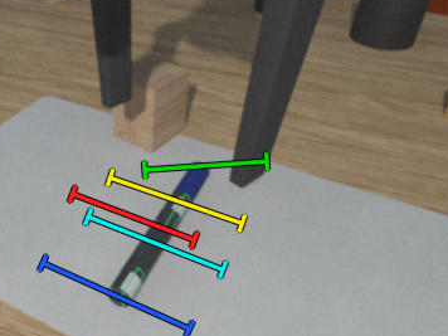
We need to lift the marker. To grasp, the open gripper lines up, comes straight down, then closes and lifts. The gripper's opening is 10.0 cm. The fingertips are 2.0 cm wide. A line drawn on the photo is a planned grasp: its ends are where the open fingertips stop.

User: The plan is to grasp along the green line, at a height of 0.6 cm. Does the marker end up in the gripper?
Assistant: No.
